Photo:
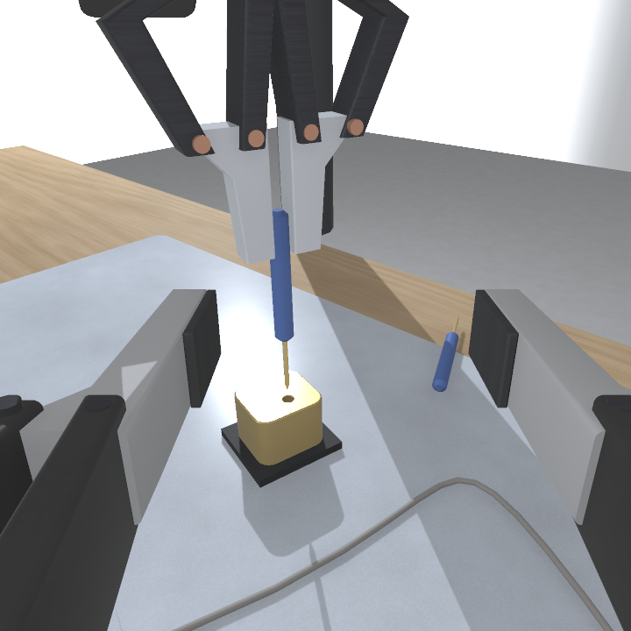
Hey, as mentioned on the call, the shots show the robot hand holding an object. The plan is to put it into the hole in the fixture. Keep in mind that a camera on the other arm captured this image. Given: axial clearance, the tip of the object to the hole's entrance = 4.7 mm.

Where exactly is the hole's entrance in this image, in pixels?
[288, 398]
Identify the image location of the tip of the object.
[287, 389]
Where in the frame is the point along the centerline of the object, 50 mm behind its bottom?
[280, 266]
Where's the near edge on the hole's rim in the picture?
[288, 402]
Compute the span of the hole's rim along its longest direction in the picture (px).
11 px
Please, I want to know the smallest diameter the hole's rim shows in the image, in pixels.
7 px
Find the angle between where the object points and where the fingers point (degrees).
0 degrees
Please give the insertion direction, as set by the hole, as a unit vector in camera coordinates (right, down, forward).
[0.01, 0.87, 0.49]
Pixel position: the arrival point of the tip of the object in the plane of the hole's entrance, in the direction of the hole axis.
[287, 399]
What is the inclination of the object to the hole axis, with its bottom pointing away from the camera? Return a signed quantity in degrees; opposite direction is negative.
0
